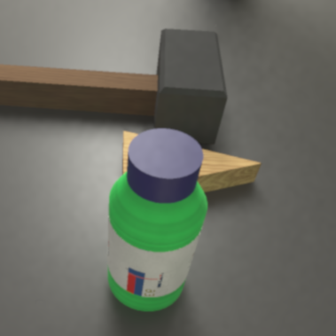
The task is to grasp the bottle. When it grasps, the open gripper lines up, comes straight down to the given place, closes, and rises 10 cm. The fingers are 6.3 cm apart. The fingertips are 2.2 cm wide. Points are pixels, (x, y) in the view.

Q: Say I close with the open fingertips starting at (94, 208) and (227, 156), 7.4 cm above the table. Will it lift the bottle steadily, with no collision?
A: Yes.
